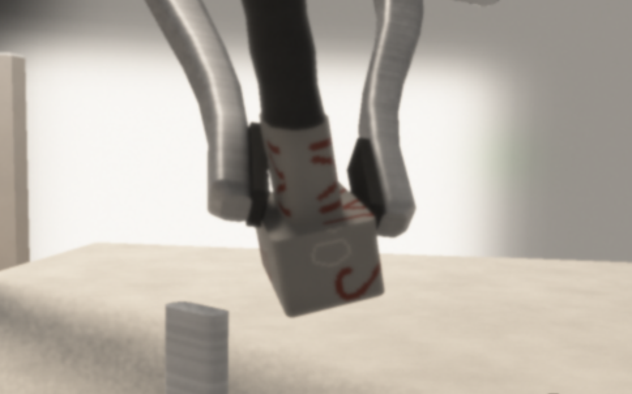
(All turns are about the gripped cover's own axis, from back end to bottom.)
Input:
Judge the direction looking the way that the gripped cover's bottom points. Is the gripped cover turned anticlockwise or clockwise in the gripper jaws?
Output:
Anticlockwise
